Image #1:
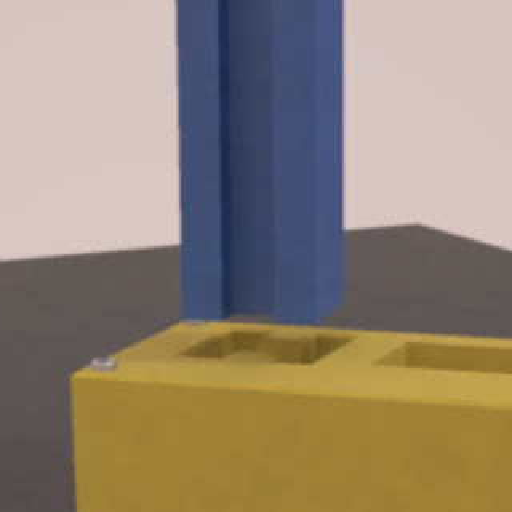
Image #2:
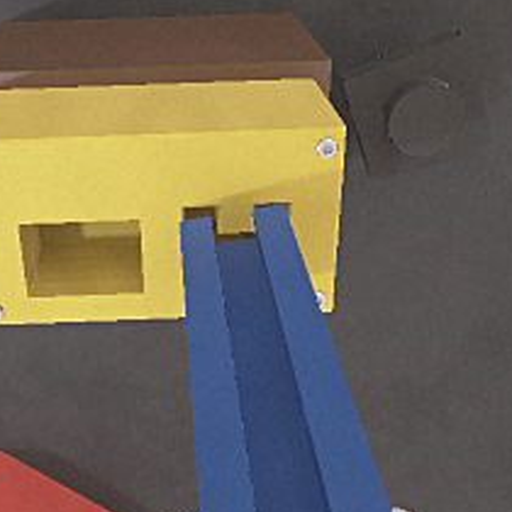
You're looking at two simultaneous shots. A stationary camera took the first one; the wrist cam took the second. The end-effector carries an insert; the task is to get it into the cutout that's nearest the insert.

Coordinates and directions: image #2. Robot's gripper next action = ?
Twist the insert 9 degrees clockwise, as seen from its back end. Move the insert 2.7 mm away from the viewer. Then slide it straight in.
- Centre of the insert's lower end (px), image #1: [264, 310]
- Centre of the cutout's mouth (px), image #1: [268, 345]
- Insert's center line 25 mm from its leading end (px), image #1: [263, 200]
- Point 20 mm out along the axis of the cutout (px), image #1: [267, 258]
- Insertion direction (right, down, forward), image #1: [0.03, 0.97, 0.25]
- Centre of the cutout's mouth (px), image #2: [236, 253]
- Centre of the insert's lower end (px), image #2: [238, 258]
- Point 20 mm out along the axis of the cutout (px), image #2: [243, 285]
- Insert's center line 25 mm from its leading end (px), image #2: [247, 303]
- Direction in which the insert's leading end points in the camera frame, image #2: [-0.03, -0.50, 0.86]
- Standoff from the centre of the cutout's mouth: 8.6 mm
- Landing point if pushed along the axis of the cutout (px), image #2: [235, 245]
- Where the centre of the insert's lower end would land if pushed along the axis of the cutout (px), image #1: [265, 347]
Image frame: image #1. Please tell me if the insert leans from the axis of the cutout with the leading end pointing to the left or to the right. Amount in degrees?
0 degrees
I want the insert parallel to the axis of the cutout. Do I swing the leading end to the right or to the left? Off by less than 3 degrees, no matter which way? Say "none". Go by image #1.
none
